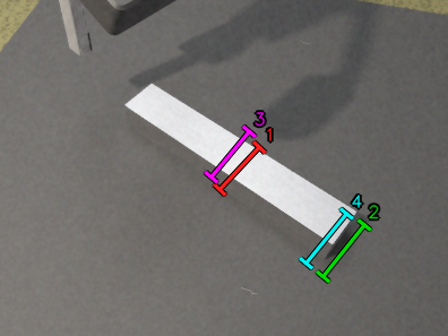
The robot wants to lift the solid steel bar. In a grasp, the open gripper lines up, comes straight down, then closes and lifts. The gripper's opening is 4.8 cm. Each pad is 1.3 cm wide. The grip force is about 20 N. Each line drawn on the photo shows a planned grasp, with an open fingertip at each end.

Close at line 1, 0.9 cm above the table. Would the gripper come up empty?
No.
